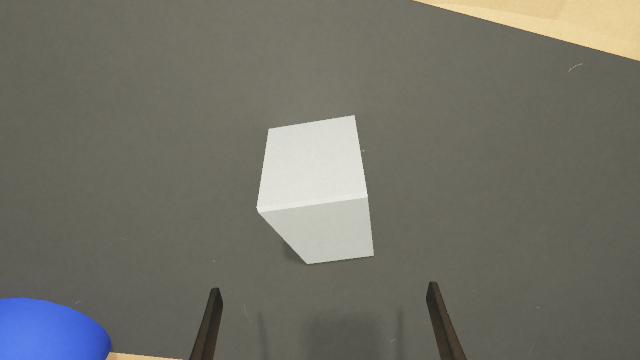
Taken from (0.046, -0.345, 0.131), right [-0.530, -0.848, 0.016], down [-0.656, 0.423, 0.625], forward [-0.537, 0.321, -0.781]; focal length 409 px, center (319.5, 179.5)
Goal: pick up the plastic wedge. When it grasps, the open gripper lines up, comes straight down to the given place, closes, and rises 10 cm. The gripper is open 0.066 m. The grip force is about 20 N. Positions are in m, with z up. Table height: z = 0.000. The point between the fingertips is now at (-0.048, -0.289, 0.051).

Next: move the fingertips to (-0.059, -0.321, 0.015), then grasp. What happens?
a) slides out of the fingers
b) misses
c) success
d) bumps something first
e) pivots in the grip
d

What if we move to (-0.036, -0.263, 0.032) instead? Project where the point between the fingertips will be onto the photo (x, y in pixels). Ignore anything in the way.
(243, 254)

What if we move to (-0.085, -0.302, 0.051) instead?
(409, 333)
